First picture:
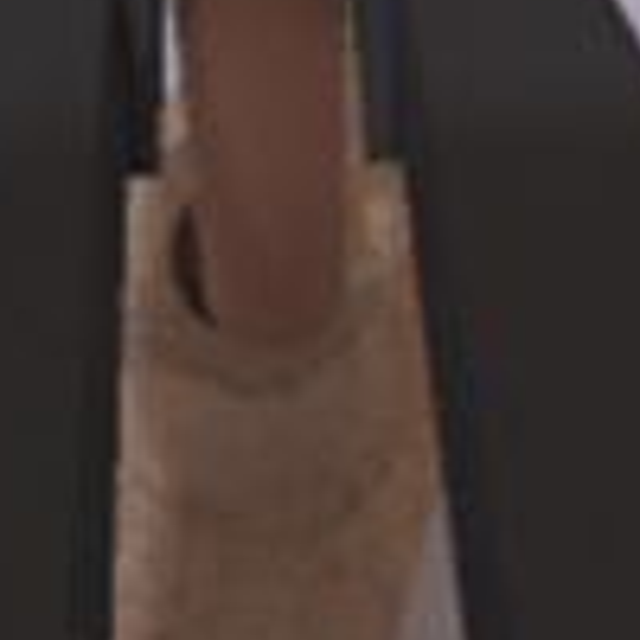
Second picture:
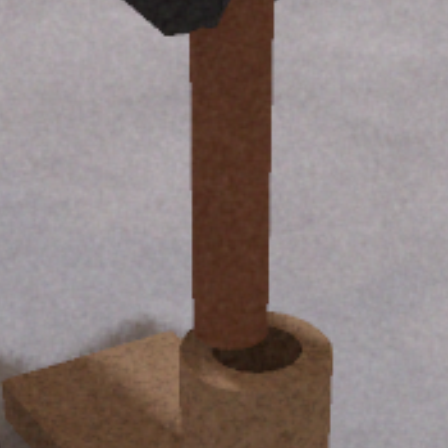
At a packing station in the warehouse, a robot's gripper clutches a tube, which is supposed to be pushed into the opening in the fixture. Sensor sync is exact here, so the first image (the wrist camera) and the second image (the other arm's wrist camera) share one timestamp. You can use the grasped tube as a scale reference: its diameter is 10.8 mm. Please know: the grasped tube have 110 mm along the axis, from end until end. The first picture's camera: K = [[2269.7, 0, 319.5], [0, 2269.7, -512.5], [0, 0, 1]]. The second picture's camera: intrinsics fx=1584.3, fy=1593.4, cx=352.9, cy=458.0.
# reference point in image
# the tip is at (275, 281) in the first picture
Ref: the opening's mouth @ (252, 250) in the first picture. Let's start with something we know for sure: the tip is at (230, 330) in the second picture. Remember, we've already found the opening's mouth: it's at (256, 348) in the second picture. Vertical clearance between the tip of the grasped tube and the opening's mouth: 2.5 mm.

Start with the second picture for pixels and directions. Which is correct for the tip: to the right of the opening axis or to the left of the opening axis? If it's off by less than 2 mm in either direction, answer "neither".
left

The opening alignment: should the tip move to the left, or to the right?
right

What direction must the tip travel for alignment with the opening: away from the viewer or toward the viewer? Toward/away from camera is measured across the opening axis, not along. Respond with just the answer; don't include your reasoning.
toward

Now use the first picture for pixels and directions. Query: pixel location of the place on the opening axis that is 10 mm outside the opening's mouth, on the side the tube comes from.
(249, 198)

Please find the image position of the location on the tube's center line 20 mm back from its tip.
(268, 173)

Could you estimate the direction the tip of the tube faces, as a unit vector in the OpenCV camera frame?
[0.01, 0.64, 0.77]

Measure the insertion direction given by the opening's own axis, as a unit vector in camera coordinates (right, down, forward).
[0.00, 0.64, 0.76]

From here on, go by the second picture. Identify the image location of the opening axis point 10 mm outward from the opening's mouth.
(257, 287)

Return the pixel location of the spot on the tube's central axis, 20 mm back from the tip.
(230, 203)

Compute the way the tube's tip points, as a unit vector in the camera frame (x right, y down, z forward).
[-0.05, 0.82, 0.58]

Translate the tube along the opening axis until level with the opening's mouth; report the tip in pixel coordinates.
(230, 344)

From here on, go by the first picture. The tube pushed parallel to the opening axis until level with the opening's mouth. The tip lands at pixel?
(275, 293)
